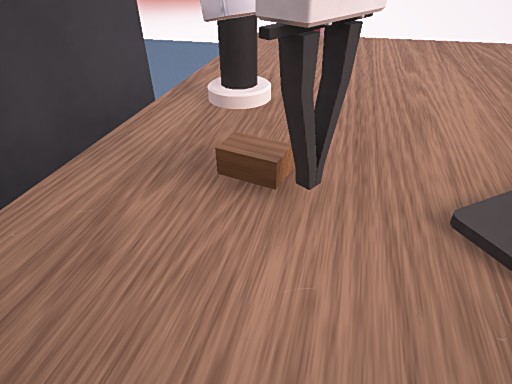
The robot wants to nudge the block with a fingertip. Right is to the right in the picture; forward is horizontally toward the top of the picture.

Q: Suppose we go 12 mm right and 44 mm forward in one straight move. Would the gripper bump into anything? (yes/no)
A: no
